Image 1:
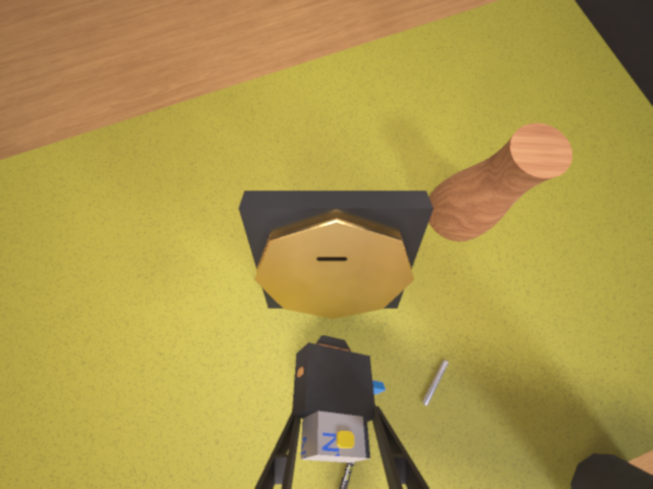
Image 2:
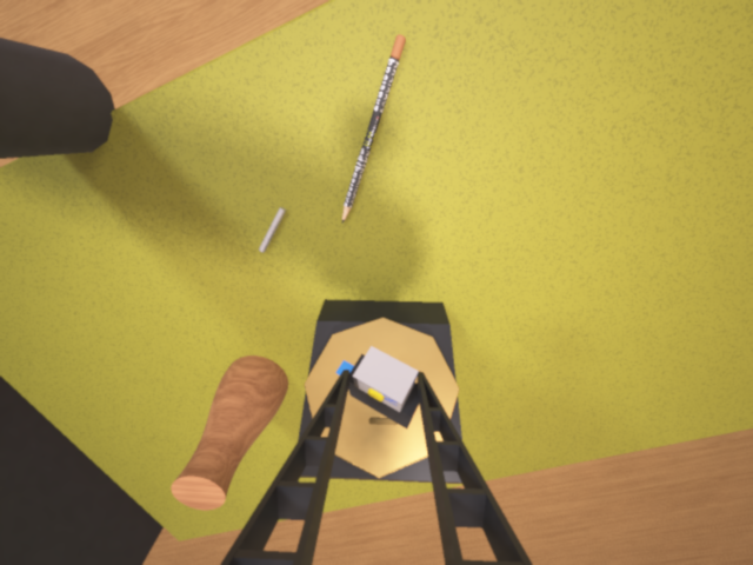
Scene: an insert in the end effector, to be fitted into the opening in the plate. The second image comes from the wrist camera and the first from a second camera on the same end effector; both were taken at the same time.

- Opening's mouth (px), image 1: x=331, y=259
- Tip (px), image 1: x=333, y=338
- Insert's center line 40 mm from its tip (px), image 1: x=334, y=430
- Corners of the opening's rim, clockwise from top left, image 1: x=316, y=256, x=347, y=256, x=347, y=261, x=316, y=261
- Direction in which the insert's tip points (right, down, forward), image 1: [0.00, -0.73, 0.68]
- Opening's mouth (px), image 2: x=383, y=421
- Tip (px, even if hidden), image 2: x=384, y=403
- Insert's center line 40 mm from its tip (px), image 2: x=385, y=380
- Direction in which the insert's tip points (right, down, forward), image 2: [0.01, 0.57, 0.82]
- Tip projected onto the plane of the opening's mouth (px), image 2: x=383, y=424
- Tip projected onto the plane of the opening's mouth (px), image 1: x=331, y=257
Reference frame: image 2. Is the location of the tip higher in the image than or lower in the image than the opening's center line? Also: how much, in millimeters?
Lower, 1.9 mm
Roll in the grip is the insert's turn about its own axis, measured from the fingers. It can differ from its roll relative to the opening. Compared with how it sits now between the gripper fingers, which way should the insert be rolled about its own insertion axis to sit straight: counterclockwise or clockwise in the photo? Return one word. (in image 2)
counterclockwise
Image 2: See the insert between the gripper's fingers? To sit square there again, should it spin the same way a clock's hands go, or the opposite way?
It should spin the opposite way to a clock's hands, by 28°.
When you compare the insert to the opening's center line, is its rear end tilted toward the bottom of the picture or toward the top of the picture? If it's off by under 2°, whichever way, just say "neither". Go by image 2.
neither
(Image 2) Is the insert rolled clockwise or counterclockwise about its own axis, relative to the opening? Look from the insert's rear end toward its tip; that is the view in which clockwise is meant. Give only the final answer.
Clockwise
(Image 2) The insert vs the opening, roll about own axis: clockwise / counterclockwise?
Clockwise
